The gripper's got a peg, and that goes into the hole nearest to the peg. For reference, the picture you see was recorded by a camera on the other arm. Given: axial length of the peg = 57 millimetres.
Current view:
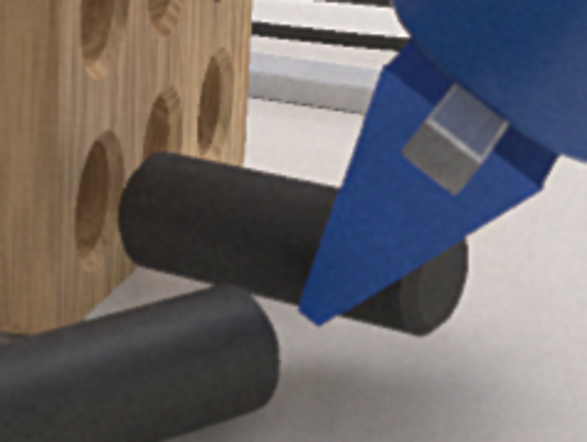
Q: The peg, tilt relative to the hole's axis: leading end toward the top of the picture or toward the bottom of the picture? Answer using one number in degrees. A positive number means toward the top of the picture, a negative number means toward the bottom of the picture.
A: 4.3
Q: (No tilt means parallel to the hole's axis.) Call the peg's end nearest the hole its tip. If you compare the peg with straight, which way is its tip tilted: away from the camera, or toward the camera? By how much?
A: Away from the camera, 17.2 degrees
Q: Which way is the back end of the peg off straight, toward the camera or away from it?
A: Toward the camera, by 17.2°.
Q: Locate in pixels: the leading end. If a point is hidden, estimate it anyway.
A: (146, 207)
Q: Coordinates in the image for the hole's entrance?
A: (100, 201)
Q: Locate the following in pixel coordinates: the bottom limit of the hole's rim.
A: (92, 260)
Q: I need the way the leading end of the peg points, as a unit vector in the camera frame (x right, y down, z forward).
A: [-0.79, -0.17, 0.59]
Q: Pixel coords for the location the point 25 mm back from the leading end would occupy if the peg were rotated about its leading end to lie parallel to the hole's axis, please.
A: (289, 226)
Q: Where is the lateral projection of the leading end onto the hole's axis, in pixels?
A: (146, 207)
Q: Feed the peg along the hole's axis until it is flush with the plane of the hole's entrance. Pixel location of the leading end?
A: (100, 201)
